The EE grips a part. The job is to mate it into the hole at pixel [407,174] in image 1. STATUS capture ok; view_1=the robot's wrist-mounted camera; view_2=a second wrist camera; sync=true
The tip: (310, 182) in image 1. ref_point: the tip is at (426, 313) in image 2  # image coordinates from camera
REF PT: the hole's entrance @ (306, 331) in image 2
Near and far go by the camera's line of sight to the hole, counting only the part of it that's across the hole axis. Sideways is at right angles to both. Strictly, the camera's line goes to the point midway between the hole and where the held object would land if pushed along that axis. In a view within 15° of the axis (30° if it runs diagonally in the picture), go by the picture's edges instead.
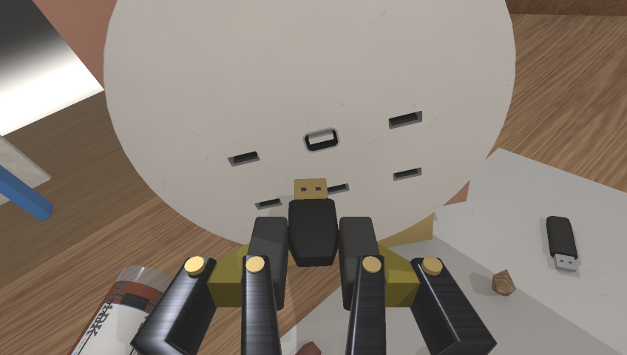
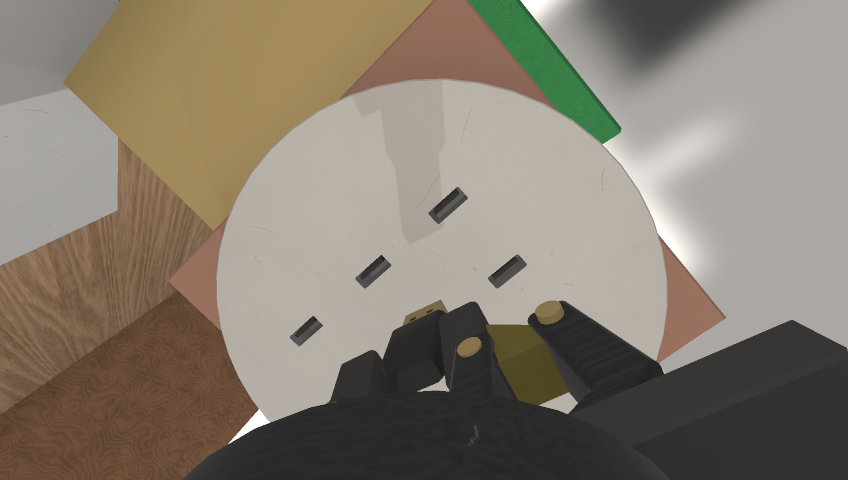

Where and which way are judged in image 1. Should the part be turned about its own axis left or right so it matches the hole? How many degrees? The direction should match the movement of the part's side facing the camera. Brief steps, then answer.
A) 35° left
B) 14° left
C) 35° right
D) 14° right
Across its tip, its midline runs from (294, 182) to (325, 181)
Matched to the hole, that would run from (295, 185) to (325, 179)
So it's rolled about 14° right
So: B
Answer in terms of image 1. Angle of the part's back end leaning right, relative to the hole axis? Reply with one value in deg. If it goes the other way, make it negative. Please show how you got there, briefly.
Tip at (310, 182)
30 mm back along its center line: (314, 251)
If it were straight, that would be at (314, 249)
The difference has a component of 0.7 px left
At about 3.21 px/mm, that's 0.7 / 3.21 = 0.2 mm
Its back end leans asin(0.2 / 30) = 0° that way
So: 0
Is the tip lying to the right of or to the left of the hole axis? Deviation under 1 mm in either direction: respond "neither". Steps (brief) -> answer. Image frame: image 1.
Tip at (310, 182), hole at (407, 174)
Gap along the axis ≈ 11.9 mm
Pushed straight in, it lands at (309, 163)
Its miss has a component of 91.7 px left
Scale that way ≈ 2.36 px/mm
Offset = 91.7 / 2.36 = 38.9 mm
So: left
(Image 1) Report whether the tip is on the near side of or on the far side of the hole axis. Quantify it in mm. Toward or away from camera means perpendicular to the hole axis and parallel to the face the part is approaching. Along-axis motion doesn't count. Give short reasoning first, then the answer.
Image 1: tip at (310, 182), hole at (407, 174)
Image 2: tip at (426, 313), hole at (306, 331)
Let g be the gap along the axis, d the offset away from image 1's camera, and s the offset to the right in image 1
s ≈ -38.8 mm
In image 1 it looks -11.3 mm out along the axis: 0.72 g + 0.68 d + 0.15 s = -11.3
In image 2 it looks 24.4 mm across the axis (right is positive): -1.0 d - 0.09 s = 24.4
Solving: g = 12.1 mm, d = -20.9 mm
So: 20.9 mm to the near side
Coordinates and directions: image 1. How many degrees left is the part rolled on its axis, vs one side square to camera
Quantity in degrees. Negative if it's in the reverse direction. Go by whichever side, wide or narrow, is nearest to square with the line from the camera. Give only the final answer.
-2
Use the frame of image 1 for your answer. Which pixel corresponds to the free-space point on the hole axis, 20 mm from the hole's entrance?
(422, 208)
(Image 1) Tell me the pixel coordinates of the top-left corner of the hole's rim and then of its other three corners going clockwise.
(392, 173), (421, 167), (421, 175), (393, 181)
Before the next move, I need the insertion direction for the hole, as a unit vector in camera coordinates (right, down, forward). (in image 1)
[-0.05, -0.67, 0.74]
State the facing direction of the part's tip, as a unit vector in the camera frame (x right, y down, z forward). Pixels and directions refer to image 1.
[-0.05, -0.69, 0.73]
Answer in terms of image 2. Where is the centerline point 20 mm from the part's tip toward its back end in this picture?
(420, 346)
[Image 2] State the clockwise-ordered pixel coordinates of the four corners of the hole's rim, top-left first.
(289, 337), (313, 315), (323, 325), (299, 347)
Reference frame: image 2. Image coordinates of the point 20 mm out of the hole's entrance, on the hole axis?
(280, 363)
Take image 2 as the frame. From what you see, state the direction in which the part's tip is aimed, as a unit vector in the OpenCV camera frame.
[0.08, -0.21, 0.97]
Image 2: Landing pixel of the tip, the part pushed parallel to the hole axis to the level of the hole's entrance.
(428, 298)
